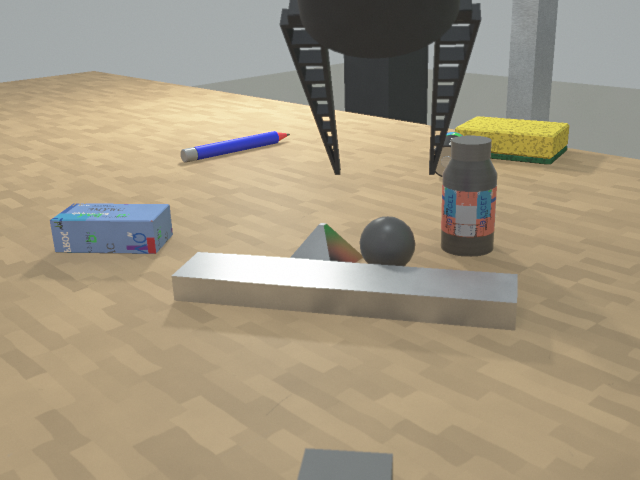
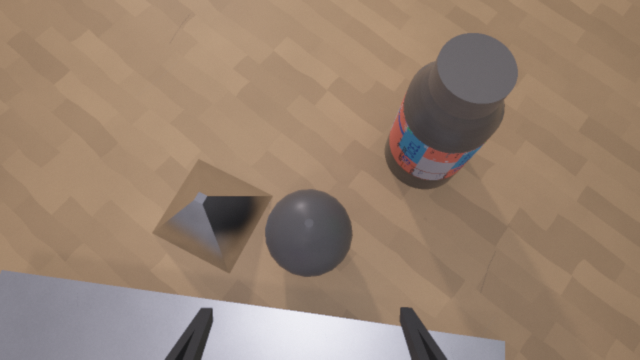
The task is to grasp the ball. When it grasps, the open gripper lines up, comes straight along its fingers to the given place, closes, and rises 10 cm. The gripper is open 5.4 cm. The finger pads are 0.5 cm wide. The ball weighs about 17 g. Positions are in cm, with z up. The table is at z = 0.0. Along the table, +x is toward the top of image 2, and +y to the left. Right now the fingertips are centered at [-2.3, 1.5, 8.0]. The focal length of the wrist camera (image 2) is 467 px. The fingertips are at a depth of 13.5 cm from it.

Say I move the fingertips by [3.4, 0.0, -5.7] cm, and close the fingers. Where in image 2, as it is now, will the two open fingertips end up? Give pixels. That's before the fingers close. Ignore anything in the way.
[244, 236] and [370, 236]

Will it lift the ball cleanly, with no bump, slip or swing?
Yes.

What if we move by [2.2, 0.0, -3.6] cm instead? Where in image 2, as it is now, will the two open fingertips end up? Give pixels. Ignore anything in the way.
[235, 256] and [378, 256]
